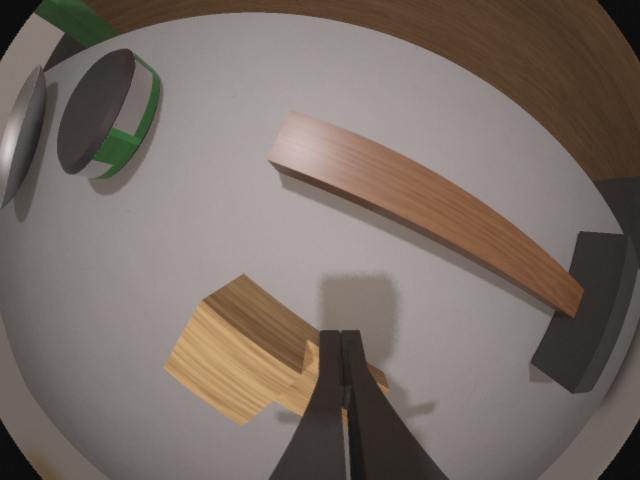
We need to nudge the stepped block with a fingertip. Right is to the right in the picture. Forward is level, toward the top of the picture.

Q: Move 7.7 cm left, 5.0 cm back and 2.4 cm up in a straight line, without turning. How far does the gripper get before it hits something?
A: About 0.7 cm
